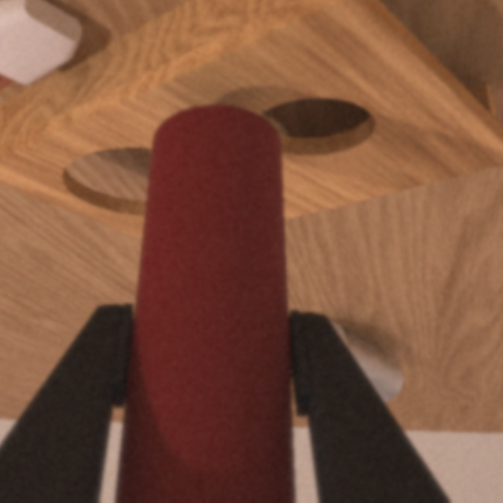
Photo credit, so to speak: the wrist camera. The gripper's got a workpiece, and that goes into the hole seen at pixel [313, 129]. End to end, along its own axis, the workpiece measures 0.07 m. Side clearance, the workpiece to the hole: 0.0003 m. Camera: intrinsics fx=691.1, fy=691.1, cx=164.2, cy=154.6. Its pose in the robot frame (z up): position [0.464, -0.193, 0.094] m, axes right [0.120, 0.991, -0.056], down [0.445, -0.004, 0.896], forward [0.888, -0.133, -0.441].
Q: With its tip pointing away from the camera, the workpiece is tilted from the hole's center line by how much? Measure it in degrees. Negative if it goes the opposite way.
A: 11

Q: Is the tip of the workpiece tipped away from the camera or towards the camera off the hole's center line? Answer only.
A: away

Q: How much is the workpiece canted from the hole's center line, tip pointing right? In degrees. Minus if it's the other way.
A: -1

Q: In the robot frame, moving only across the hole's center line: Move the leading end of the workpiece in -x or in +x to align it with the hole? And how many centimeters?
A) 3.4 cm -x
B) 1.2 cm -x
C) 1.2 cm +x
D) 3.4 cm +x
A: C

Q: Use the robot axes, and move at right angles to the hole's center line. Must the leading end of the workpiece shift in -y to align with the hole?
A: no
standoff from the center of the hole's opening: 1.1 cm
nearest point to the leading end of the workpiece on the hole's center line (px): (315, 173)

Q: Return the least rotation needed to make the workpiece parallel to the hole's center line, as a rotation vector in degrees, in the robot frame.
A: [0, 11, 0]
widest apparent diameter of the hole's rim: 123 px
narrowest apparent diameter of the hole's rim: 57 px
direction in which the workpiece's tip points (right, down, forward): [0.07, -0.79, 0.61]

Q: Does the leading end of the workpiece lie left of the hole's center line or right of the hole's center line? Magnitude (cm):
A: left, 2.0 cm

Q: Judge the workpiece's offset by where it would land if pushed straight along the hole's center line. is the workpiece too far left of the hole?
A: yes
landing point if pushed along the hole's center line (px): (217, 101)
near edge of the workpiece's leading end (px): (212, 104)

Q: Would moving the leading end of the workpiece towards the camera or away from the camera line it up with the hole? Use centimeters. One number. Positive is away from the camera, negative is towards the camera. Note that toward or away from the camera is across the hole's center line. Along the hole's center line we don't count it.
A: 1.3

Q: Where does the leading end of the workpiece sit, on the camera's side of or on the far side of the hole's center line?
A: camera's side
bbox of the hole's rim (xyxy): [252, 97, 375, 155]

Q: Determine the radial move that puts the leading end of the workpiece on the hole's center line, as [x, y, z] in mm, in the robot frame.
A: [12.3, 20.3, 0.0]

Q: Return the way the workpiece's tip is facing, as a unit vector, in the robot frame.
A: [0.20, -0.01, -0.98]
